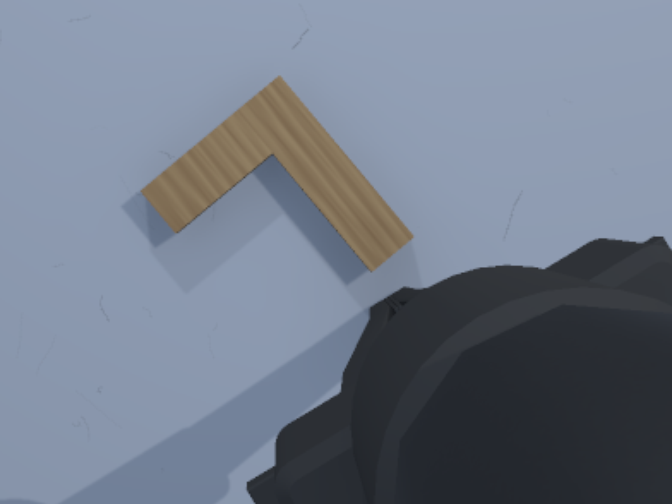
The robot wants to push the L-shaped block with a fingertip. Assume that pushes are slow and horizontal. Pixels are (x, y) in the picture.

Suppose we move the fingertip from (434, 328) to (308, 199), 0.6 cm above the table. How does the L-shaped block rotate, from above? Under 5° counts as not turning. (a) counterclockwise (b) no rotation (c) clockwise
b
